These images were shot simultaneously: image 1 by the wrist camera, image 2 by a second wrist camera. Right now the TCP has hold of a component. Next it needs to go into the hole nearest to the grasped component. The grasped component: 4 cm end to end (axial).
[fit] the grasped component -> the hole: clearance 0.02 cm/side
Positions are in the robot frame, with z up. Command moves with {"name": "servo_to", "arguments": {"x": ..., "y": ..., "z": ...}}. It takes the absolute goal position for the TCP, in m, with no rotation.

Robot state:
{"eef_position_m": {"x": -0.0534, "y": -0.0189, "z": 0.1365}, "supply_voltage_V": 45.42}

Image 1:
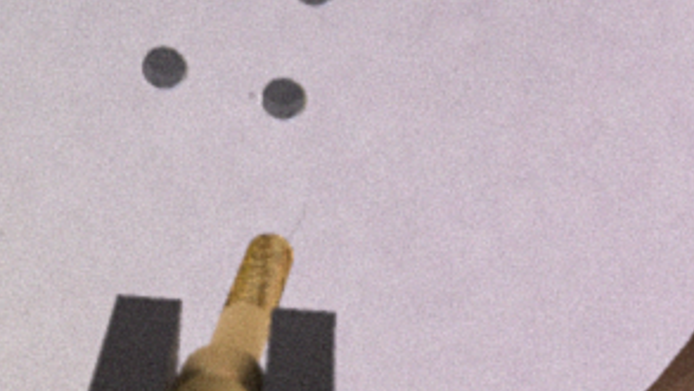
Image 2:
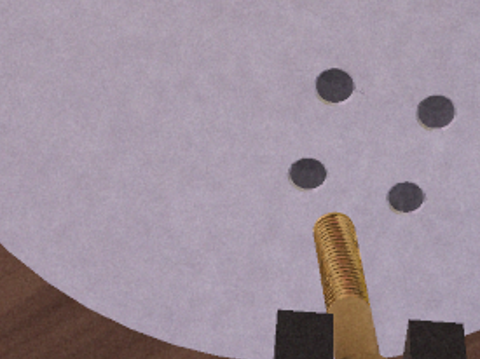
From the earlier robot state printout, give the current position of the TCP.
{"x": -0.0534, "y": -0.0189, "z": 0.1365}
